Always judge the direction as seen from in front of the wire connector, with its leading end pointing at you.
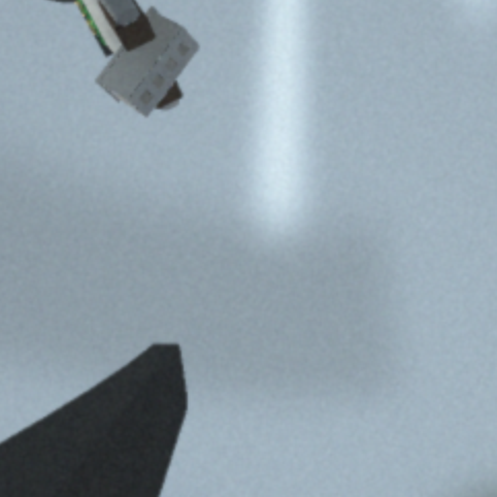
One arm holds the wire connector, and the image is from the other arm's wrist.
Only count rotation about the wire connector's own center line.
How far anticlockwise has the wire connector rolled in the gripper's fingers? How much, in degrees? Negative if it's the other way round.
+17
